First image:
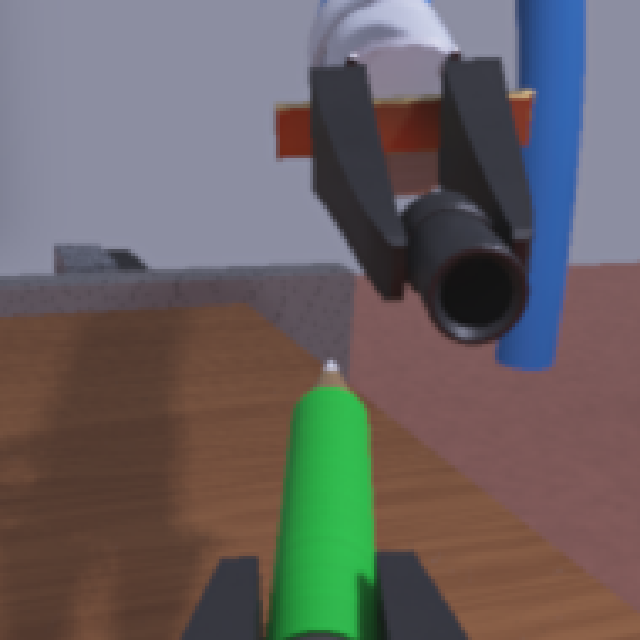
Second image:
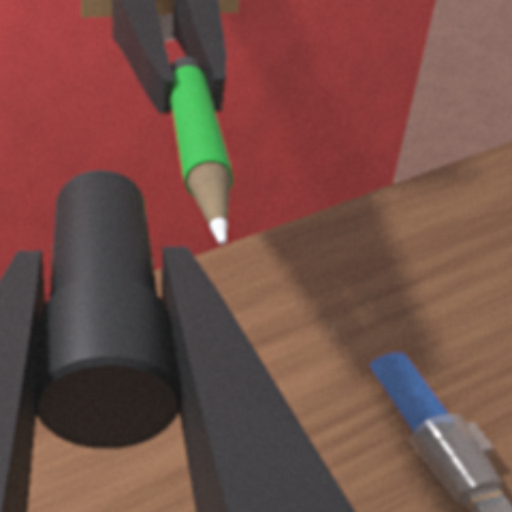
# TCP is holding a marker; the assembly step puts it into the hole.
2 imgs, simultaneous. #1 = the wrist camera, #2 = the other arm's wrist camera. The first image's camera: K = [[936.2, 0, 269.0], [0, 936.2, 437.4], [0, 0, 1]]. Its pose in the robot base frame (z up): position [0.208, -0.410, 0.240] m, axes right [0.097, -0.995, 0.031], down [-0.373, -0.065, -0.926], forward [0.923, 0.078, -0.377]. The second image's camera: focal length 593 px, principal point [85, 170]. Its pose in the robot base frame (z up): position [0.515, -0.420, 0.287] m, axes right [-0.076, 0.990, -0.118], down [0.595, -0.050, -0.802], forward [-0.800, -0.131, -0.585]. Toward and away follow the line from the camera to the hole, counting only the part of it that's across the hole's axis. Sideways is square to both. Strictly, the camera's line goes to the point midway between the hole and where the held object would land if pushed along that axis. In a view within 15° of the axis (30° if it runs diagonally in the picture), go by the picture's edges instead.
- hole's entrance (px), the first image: [478, 296]
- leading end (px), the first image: [330, 364]
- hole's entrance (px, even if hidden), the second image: [100, 206]
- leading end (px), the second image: [222, 242]
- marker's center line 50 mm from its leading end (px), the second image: [201, 145]
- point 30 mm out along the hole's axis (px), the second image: [97, 142]
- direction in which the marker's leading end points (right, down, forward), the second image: [-0.06, 0.53, -0.85]
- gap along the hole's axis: 0.0009 m
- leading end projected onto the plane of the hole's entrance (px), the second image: [223, 244]
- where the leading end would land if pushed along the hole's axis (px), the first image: [330, 363]
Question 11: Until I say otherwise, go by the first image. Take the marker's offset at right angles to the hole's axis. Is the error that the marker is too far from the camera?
Yes
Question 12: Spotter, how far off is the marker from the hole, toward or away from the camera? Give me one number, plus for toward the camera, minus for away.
-2.3 mm
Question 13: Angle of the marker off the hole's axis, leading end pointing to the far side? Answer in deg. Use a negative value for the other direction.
-0.5
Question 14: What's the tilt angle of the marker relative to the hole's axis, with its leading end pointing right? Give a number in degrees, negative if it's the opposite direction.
3.6
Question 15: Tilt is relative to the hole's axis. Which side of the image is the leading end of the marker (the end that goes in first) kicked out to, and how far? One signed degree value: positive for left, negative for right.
-3.6°
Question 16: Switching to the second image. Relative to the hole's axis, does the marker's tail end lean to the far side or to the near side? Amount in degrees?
far side, 2.3°
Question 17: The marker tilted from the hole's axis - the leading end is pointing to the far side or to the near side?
near side
